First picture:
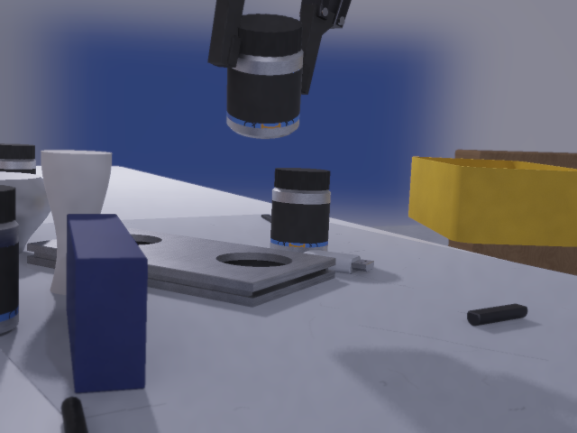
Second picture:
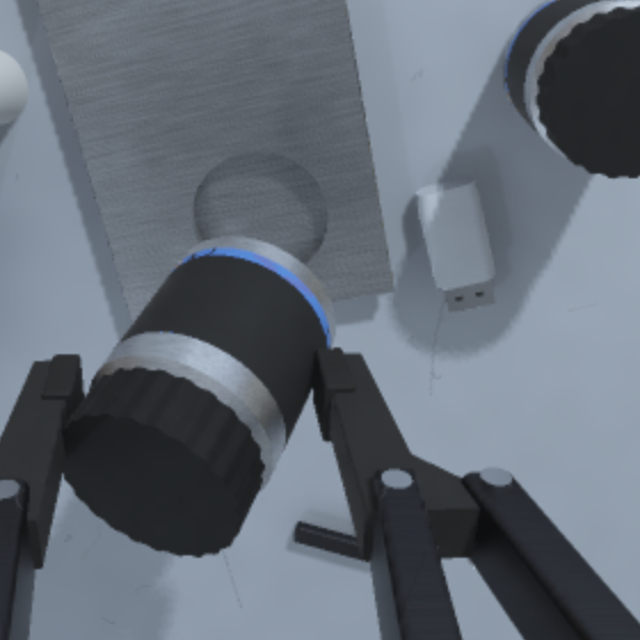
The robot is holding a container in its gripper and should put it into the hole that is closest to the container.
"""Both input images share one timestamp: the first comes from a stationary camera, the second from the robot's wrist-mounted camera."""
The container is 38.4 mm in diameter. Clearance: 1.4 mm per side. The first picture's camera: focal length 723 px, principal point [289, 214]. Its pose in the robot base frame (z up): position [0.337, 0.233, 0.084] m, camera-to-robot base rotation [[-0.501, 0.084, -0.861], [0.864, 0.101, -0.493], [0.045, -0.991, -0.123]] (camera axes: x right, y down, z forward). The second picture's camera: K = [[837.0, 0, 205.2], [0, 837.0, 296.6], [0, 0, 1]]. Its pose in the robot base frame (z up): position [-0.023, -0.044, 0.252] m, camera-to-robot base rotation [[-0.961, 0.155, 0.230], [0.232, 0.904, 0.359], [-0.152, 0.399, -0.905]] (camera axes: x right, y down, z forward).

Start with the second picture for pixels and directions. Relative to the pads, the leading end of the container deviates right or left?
Right
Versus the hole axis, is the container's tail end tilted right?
No
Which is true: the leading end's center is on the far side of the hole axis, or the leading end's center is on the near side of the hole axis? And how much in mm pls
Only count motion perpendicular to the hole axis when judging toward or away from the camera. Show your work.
The second picture: leading end at [255, 303], hole at [259, 218]
The first picture: leading end at [262, 126], hole at [254, 259]
Let g be the gap along the axis, d the offset away from the second picture's camera, and s the offset to the right in the second picture
s ≈ 4.8 mm
In the second picture it looks 18.4 mm out along the axis: 0.33 g + 0.95 d - 0.03 s = 18.4
In the first picture it looks 70.7 mm out along the axis: 0.98 g - 0.16 d + 0.1 s = 70.7
Solving: g = 70.8 mm, d = -5.1 mm
Answer: Near side, 5.1 mm
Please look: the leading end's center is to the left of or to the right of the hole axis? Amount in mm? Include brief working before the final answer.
Leading end at [255, 303], hole at [259, 218]
Gap along the axis ≈ 70.7 mm
Pushed straight in, it lands at [278, 207]
Its miss has a component of 16.1 px right
Scale that way ≈ 3.33 px/mm
Offset = 16.1 / 3.33 = 4.8 mm
Answer: Right, 4.8 mm
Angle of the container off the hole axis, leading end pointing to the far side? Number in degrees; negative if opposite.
-19
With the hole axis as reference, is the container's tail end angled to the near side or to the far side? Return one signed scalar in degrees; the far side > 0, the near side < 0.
19
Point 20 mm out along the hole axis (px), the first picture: [255, 222]
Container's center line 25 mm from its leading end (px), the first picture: [264, 80]
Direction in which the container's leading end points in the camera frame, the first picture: [-0.05, 0.87, 0.48]
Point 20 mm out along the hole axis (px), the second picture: [252, 240]
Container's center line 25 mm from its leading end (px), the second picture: [211, 378]
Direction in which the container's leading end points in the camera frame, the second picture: [0.40, -0.59, 0.70]
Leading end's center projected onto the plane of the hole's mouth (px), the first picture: [257, 257]
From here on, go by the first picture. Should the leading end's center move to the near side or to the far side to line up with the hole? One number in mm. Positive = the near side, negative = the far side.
6.6
